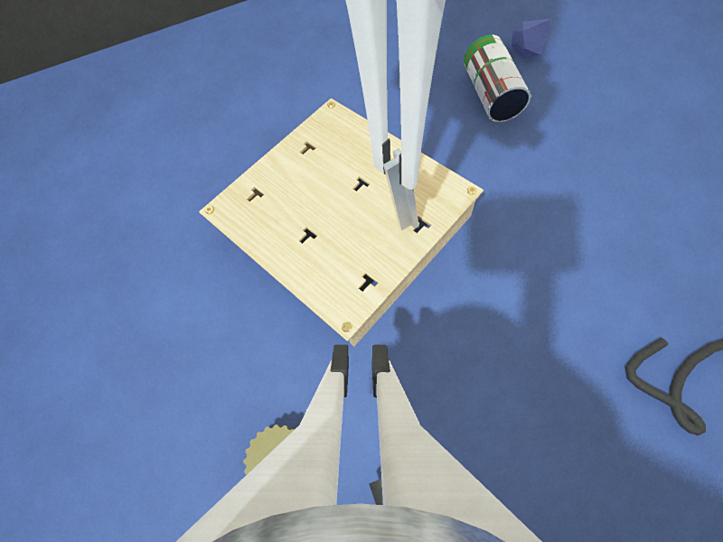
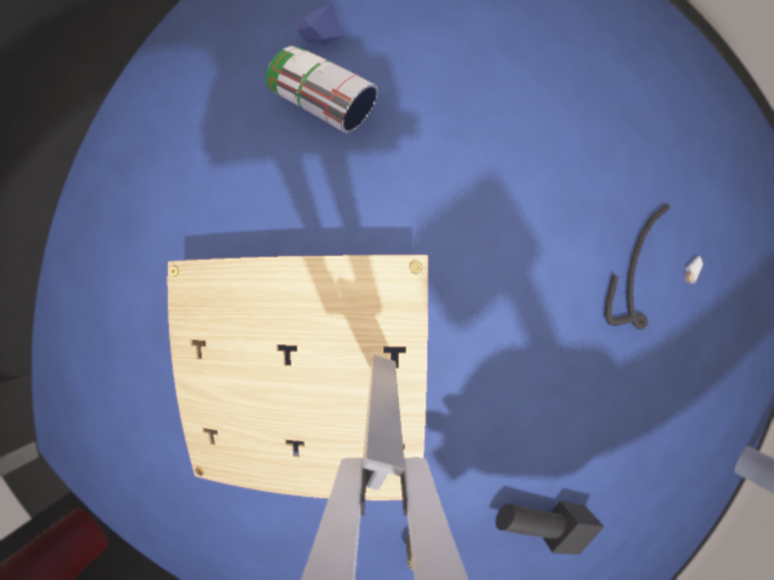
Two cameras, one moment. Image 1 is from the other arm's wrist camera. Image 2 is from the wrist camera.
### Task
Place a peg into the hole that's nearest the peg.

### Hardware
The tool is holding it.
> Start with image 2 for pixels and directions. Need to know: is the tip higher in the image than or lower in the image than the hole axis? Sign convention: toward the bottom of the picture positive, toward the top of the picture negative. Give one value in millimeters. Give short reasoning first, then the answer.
Tip at [380, 367], hole at [394, 357]
Gap along the axis ≈ 0.9 mm
Pushed straight in, it lands at [380, 366]
Its miss has a component of 9.3 px toward the bottom of the picture
Scale that way ≈ 2.05 px/mm
Offset = 9.3 / 2.05 = 4.5 mm
=> 4.5
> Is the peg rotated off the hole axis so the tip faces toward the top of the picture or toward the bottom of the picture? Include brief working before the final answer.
Tip at [380, 367]
50 mm back along its center line: [379, 430]
If it were straight, that would be at [379, 409]
The difference has a component of 21.6 px toward the bottom of the picture
At about 2.79 px/mm, that's 21.6 / 2.79 = 7.7 mm
Its rear end leans asin(7.7 / 50) = 9° that way, so its tip points toward the top of the picture
=> up
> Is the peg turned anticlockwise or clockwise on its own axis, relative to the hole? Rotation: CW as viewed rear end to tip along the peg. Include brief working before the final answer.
Across its tip, its midline runs from [371, 364] to [390, 370]
Matched to the hole, that would run from [370, 367] to [390, 367]
So it's rolled about 20° clockwise
=> clockwise
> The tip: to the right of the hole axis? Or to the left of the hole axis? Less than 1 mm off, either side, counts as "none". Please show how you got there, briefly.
Tip at [380, 367], hole at [394, 357]
Gap along the axis ≈ 0.9 mm
Pushed straight in, it lands at [380, 366]
Its miss has a component of 14.0 px to the left
Scale that way ≈ 2.14 px/mm
Offset = 14.0 / 2.14 = 6.5 mm
=> left
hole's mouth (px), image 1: [420, 226]
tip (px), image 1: [407, 224]
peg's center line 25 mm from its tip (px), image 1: [403, 206]
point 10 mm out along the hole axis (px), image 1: [420, 217]
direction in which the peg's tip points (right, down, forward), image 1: [0.19, 0.31, 0.93]
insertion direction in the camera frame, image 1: [0.09, 0.42, 0.90]
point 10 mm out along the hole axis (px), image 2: [395, 362]
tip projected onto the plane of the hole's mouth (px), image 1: [407, 225]
